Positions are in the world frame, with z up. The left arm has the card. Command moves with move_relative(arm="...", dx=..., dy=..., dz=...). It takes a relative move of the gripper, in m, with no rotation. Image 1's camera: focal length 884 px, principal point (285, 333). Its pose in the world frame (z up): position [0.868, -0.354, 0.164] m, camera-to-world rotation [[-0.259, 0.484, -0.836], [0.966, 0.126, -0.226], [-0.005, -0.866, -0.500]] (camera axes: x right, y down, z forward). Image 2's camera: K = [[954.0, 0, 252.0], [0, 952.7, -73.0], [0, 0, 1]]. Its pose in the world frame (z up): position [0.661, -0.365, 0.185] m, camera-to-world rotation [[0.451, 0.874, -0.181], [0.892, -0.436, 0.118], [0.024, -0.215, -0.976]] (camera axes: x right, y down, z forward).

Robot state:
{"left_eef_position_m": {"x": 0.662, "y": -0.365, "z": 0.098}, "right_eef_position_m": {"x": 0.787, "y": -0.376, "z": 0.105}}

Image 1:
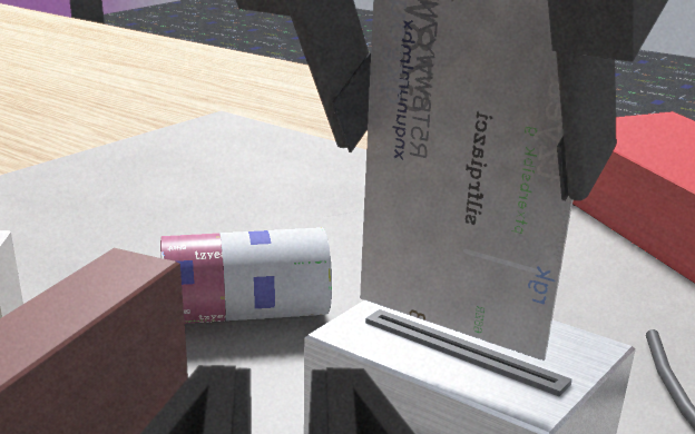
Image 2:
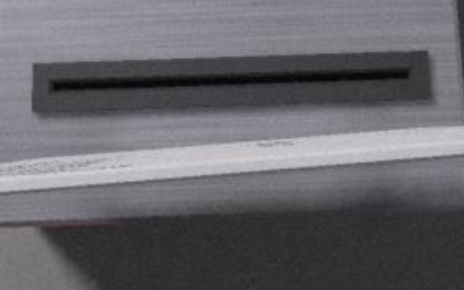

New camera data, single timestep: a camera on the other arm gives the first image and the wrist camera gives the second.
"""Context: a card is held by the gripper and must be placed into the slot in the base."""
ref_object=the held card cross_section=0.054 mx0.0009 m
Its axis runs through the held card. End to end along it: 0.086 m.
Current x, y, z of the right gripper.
{"x": 0.787, "y": -0.376, "z": 0.105}
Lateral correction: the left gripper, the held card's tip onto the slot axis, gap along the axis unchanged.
move_relative(arm="left", dx=-0.009, dy=0.004, dz=0.000)
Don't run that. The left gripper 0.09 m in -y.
move_relative(arm="left", dx=0.000, dy=-0.090, dz=0.000)
